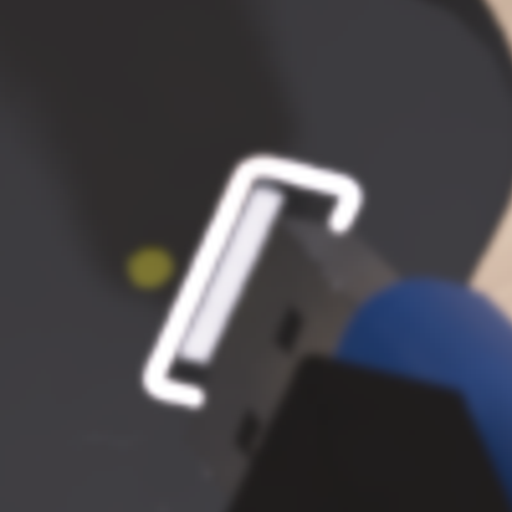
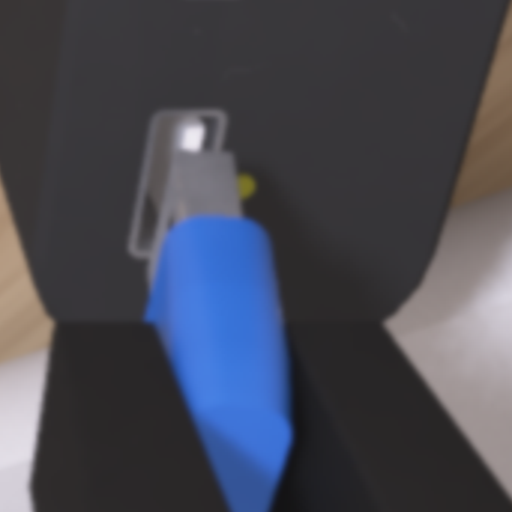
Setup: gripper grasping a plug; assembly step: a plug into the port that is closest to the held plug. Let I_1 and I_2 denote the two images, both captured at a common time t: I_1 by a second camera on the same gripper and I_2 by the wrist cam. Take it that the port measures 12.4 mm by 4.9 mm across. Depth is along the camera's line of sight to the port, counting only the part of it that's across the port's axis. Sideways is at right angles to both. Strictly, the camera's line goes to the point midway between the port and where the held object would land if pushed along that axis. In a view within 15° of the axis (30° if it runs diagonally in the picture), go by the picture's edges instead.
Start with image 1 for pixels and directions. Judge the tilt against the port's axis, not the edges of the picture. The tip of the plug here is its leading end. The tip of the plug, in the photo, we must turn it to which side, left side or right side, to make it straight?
right
